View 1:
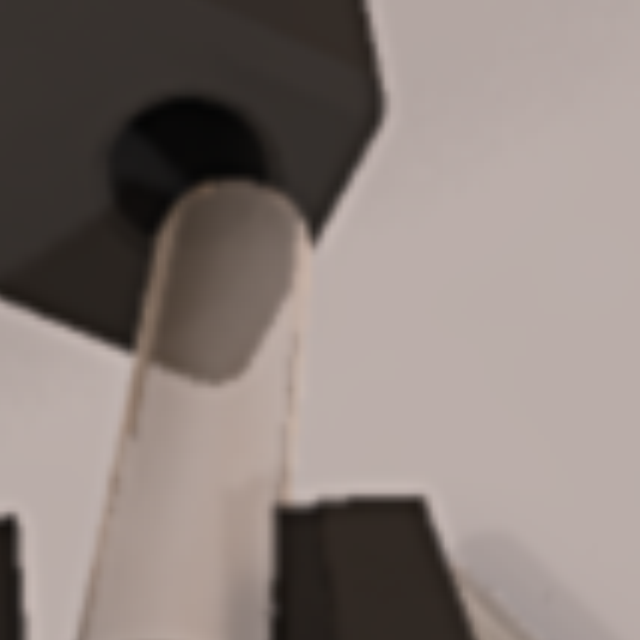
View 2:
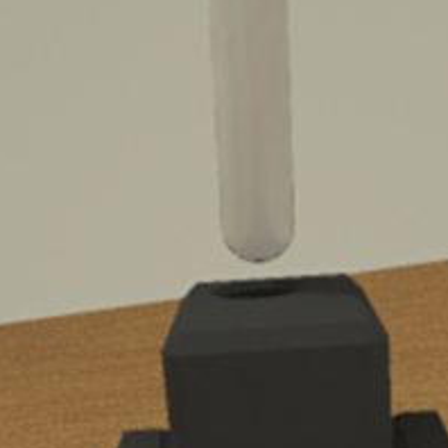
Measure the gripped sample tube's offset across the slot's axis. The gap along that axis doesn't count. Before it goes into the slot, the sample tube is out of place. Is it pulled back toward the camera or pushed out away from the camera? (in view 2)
Pushed out

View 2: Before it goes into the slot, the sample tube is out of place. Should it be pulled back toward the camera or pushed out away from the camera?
Pulled back

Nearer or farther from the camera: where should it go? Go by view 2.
nearer

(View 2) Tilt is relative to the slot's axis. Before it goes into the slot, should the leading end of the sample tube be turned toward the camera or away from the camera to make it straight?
toward

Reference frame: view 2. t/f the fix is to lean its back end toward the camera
false
